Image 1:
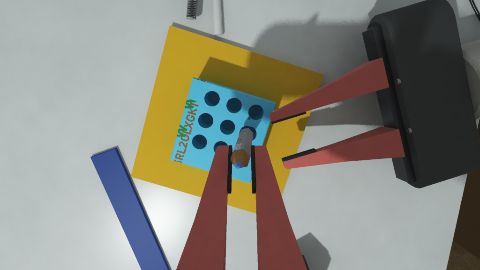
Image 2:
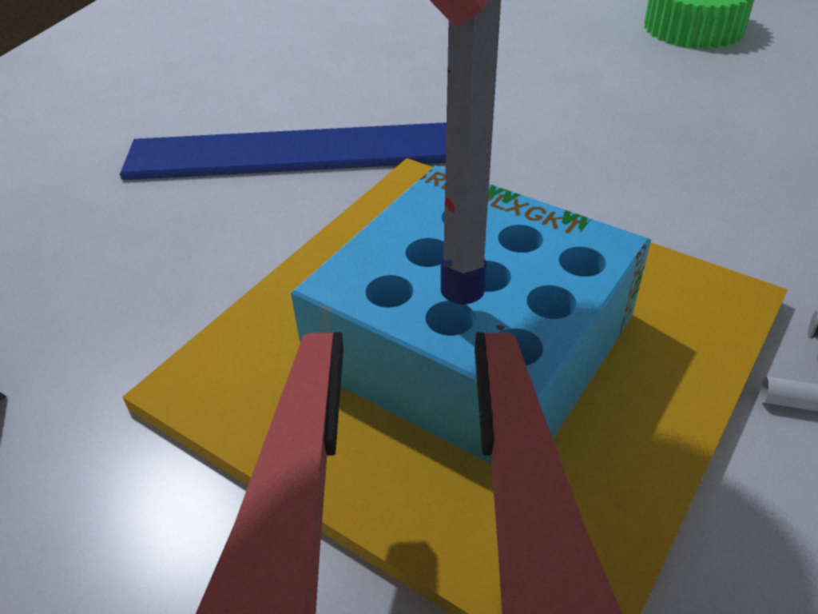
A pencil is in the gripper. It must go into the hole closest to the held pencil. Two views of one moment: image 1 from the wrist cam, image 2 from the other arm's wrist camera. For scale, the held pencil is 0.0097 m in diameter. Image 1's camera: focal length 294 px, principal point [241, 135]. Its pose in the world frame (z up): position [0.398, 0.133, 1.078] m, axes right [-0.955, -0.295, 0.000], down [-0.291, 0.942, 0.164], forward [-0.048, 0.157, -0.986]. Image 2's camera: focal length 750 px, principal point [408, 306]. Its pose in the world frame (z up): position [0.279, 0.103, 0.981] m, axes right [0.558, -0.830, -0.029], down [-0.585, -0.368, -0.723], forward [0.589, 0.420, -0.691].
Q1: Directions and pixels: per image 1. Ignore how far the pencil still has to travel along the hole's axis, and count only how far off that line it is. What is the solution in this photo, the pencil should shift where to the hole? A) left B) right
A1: B
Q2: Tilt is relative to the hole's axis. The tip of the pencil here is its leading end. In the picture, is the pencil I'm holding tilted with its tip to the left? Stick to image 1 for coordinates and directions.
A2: No
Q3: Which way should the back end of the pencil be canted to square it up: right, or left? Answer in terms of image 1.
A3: It should be canted right.
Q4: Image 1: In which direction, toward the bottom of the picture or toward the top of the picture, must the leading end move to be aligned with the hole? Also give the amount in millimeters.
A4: 2.2 mm down
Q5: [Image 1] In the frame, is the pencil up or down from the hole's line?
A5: It's up from the line in the frame.
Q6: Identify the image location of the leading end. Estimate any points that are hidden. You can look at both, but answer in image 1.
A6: [246, 132]
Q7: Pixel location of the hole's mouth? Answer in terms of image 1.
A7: [249, 133]
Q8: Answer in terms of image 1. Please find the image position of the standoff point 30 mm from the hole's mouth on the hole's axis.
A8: [250, 141]
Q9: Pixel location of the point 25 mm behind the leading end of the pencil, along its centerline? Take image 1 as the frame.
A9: [245, 138]
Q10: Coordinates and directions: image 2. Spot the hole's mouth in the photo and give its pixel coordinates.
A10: [450, 317]
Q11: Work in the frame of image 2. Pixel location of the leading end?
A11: [462, 293]
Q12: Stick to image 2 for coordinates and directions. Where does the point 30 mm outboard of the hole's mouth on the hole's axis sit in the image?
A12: [451, 208]
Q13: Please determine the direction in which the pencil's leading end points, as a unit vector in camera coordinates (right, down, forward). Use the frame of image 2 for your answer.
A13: [0.01, 0.76, 0.65]
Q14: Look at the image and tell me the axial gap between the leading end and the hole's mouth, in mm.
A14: 6.3
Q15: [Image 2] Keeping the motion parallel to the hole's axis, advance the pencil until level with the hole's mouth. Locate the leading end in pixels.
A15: [461, 313]
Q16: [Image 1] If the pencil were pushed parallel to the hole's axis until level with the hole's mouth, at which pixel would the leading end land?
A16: [246, 131]
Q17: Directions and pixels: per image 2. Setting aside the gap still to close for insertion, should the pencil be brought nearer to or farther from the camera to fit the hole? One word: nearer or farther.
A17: nearer
